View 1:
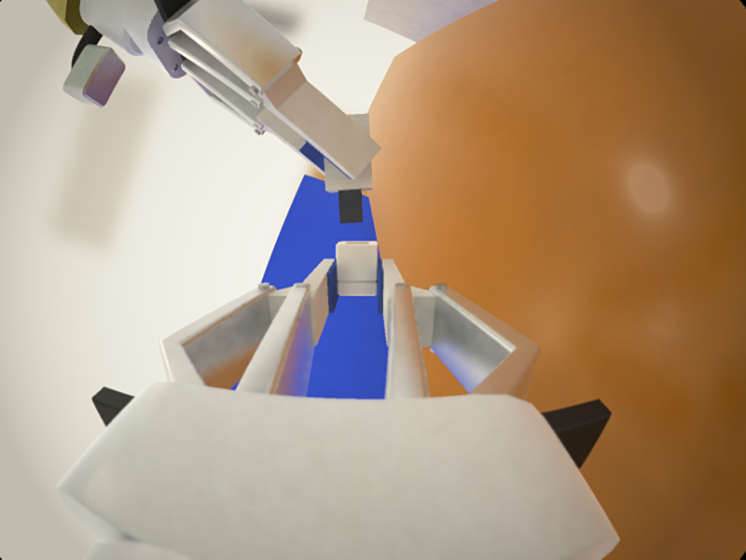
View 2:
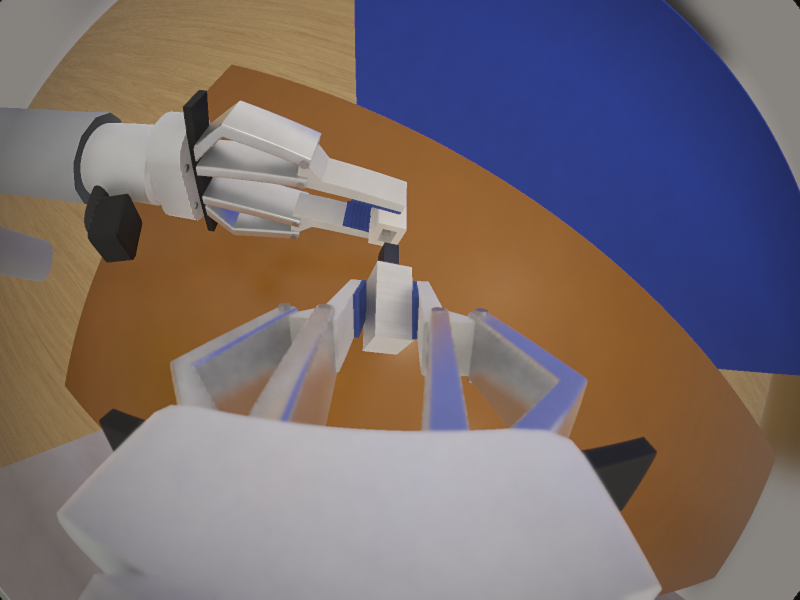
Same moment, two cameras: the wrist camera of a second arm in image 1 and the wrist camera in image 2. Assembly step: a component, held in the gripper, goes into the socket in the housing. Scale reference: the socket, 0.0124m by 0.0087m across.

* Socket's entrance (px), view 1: [357, 243]
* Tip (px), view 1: [351, 222]
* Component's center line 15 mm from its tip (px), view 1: [350, 195]
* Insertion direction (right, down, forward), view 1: [0.00, 0.97, 0.24]
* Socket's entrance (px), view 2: [386, 236]
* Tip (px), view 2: [388, 249]
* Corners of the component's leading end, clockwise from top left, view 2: [384, 242], [398, 244], [391, 255], [378, 253]
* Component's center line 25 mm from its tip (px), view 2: [387, 287]
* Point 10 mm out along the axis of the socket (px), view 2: [386, 250]
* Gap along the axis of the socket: 11.1 mm
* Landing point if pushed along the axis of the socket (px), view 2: [388, 233]
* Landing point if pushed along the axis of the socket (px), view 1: [352, 243]
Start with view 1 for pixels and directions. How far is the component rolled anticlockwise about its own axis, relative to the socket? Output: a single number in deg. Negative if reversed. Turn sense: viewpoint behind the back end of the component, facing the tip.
1
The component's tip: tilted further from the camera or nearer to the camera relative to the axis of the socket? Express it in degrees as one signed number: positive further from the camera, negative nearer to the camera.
0
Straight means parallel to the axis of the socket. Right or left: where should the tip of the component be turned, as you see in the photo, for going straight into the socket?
left
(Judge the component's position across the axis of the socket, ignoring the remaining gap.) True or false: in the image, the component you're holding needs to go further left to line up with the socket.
False
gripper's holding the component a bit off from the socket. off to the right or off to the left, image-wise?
to the left
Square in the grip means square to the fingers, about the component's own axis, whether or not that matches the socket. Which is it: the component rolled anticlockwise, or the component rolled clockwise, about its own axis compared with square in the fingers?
Clockwise
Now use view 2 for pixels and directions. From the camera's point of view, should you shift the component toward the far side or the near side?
The far side
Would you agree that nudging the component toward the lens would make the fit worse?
Yes
